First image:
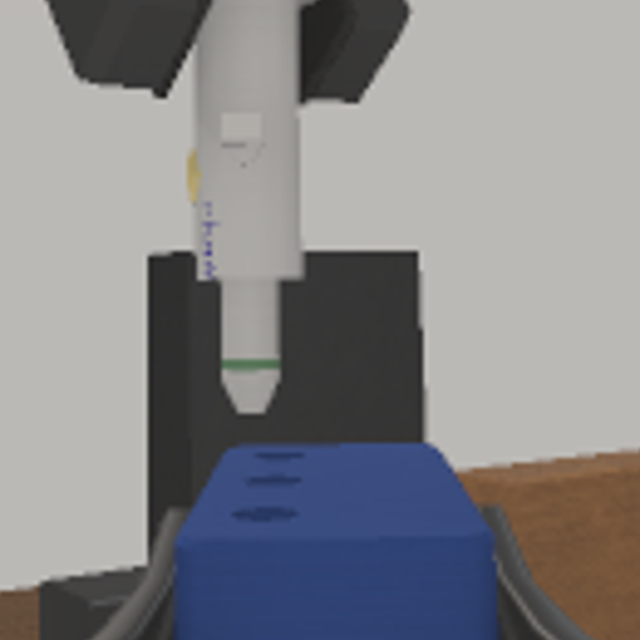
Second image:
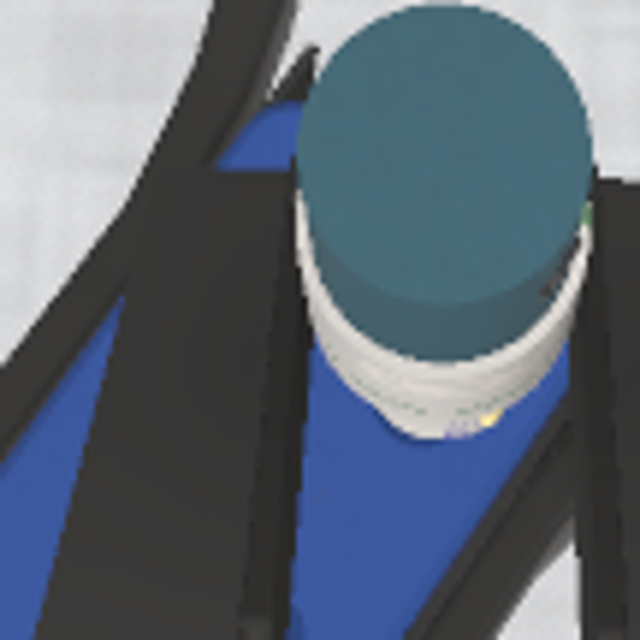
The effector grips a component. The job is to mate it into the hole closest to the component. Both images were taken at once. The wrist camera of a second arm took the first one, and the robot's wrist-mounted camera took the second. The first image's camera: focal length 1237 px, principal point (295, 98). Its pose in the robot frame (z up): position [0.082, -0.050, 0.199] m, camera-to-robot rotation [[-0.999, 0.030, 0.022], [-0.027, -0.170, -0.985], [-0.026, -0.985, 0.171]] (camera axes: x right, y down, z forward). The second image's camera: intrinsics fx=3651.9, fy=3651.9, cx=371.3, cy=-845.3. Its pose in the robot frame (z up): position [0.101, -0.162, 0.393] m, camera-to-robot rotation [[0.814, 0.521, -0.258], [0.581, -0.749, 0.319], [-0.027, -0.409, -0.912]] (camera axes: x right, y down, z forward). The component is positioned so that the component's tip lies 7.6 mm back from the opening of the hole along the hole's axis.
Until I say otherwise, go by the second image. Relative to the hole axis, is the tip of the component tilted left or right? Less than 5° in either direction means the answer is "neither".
neither
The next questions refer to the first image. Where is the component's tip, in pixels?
(251, 412)
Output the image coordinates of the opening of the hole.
(265, 514)
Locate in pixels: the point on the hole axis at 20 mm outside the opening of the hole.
(260, 248)
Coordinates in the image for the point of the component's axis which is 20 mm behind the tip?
(247, 151)
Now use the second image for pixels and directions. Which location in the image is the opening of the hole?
(419, 397)
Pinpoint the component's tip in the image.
(439, 380)
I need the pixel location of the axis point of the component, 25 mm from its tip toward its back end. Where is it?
(441, 308)
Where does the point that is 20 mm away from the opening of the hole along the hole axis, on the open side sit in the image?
(419, 345)
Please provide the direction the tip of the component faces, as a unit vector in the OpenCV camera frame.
[0.01, 0.44, 0.90]
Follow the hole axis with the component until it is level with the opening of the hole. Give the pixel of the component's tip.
(439, 399)
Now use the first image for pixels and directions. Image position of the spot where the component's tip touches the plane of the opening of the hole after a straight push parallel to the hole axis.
(252, 515)
